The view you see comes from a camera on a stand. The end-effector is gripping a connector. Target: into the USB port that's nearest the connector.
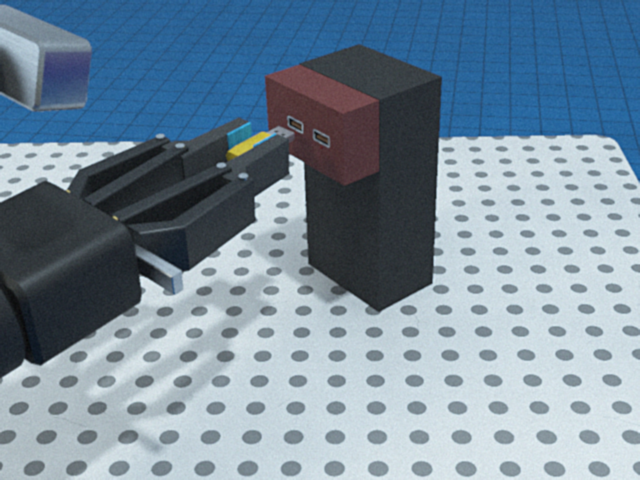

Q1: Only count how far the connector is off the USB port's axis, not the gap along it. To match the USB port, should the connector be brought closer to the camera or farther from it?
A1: Farther

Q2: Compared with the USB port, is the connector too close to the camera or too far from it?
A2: Too close

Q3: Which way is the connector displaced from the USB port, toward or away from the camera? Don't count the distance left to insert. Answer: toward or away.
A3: toward

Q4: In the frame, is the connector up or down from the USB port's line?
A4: It's down from the line in the frame.

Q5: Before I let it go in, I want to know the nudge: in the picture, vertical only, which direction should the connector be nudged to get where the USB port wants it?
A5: Up

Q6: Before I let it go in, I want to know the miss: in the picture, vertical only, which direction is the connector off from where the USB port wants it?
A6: Down

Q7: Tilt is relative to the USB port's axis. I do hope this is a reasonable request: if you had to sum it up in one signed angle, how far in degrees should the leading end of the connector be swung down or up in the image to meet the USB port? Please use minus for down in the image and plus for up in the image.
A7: -7°

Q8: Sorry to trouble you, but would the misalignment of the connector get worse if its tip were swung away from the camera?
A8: Yes

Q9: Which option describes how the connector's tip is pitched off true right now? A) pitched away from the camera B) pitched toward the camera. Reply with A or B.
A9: A
